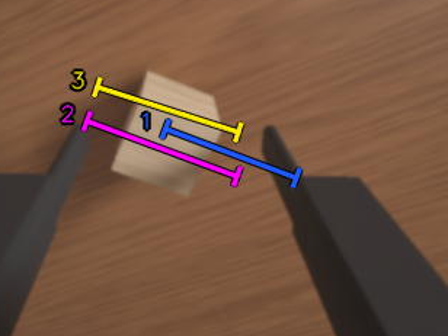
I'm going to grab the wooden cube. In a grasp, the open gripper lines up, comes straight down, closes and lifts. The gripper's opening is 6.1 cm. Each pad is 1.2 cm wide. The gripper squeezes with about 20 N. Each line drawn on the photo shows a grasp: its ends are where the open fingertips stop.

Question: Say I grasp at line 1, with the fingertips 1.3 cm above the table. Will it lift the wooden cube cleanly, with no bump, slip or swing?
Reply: No
